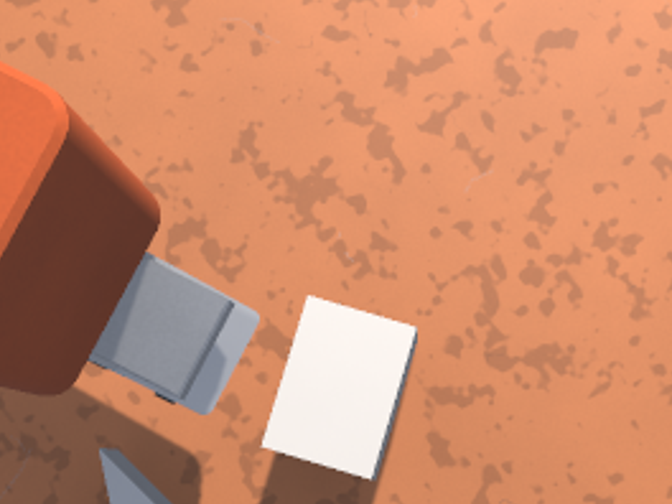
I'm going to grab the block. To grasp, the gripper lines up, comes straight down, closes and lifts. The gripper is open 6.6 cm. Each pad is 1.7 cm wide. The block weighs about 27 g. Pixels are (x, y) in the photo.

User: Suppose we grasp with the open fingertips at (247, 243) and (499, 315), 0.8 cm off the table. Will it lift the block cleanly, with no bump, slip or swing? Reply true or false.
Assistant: false
